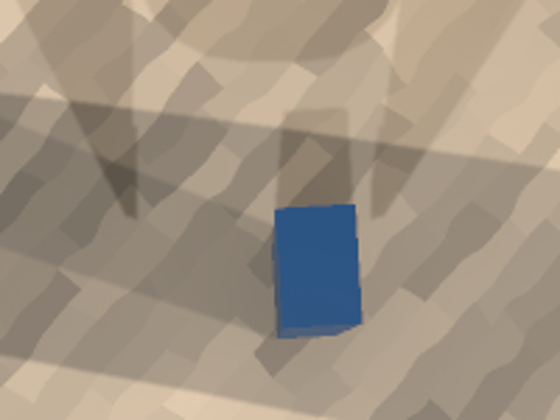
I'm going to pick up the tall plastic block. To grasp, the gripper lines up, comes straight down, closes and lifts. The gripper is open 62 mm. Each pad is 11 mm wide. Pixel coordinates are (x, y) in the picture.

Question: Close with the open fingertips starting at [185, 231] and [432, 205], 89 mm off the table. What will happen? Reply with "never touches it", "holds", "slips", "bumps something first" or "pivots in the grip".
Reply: holds
